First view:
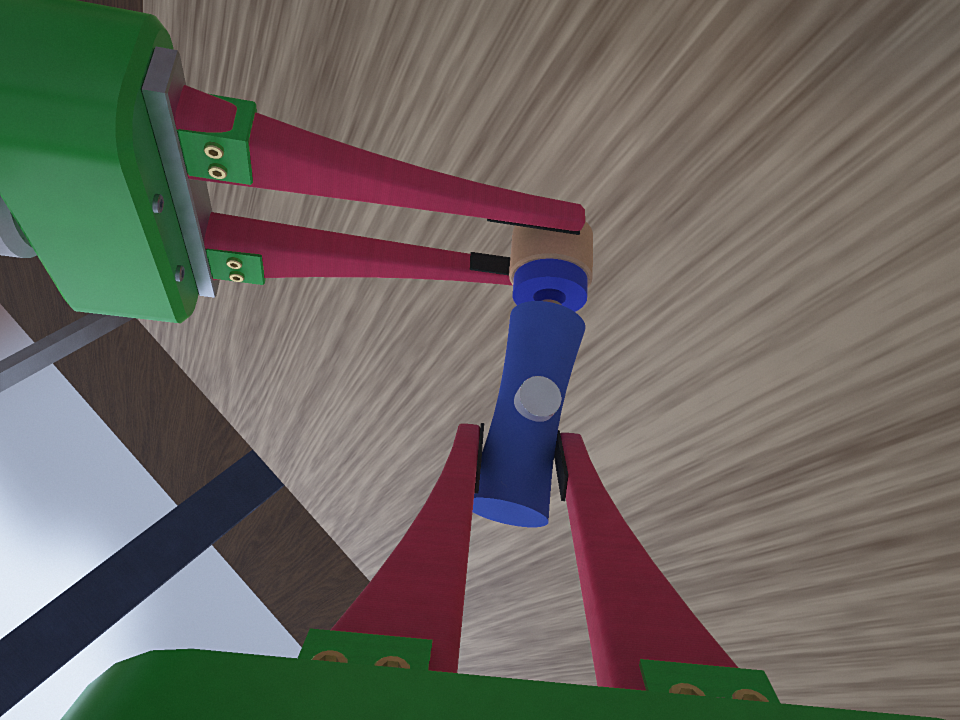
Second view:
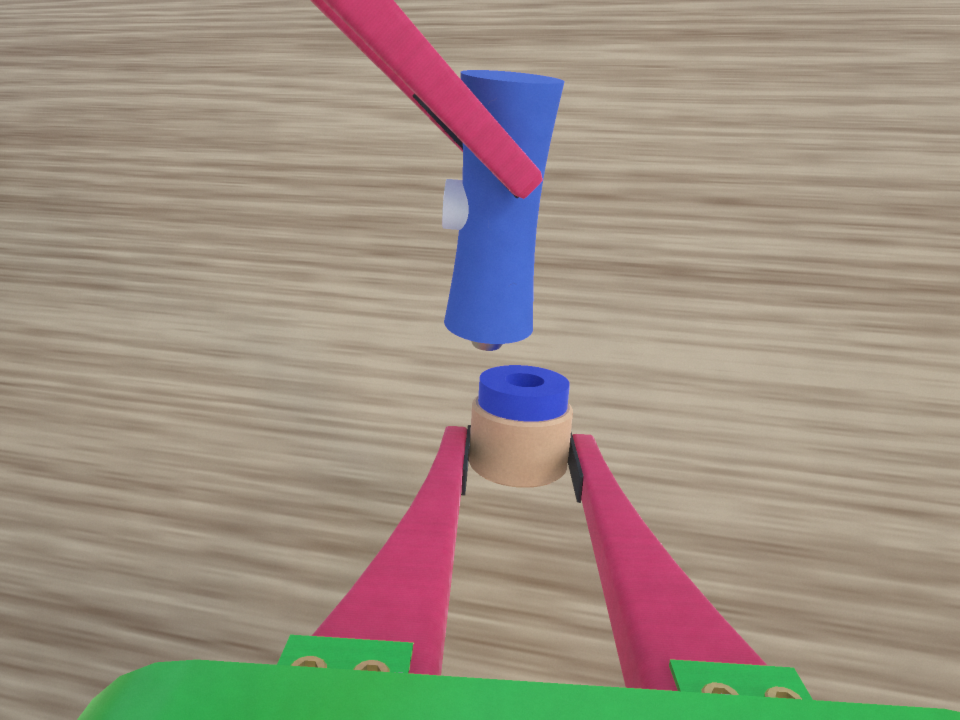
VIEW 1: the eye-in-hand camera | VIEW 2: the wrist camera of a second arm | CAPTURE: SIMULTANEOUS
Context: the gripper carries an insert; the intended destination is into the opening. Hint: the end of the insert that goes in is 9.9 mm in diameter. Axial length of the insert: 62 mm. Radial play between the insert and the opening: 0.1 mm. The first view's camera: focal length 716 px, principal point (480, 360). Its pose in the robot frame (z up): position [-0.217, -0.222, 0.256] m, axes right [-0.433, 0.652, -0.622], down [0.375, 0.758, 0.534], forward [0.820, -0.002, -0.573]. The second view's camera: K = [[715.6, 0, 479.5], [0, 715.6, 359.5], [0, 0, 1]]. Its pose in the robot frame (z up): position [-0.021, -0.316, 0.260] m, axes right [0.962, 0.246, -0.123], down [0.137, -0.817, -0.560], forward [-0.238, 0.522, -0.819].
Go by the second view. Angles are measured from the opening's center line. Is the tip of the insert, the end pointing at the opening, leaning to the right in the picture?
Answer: No
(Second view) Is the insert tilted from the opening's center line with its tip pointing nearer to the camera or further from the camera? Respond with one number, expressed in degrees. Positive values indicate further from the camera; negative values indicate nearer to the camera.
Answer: +8
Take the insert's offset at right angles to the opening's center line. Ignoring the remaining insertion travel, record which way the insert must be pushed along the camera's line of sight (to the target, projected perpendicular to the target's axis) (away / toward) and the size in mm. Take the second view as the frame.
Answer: Away, 2.5 mm
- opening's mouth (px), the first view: (549, 297)
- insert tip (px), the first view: (551, 306)
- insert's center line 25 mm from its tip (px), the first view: (534, 382)
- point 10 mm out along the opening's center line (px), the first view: (548, 325)
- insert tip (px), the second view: (486, 344)
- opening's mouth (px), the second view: (524, 380)
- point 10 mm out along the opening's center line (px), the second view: (527, 342)
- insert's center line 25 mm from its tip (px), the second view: (496, 247)
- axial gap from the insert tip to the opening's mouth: 9.5 mm
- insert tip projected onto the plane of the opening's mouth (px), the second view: (484, 380)
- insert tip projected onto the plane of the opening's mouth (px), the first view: (552, 278)
